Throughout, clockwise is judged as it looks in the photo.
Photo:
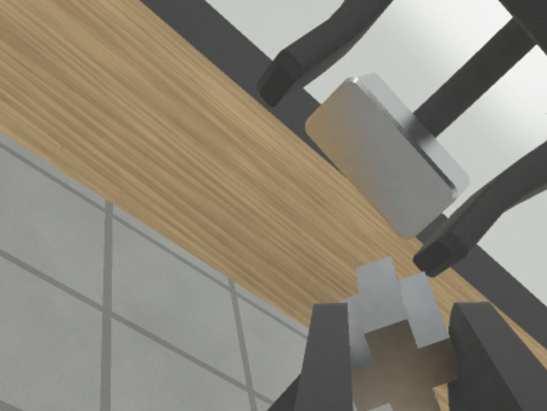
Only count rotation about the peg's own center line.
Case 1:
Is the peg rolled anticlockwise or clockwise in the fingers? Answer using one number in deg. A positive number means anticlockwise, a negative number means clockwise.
19.6
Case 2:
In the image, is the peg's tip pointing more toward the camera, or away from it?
Away
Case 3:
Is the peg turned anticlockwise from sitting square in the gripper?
Yes
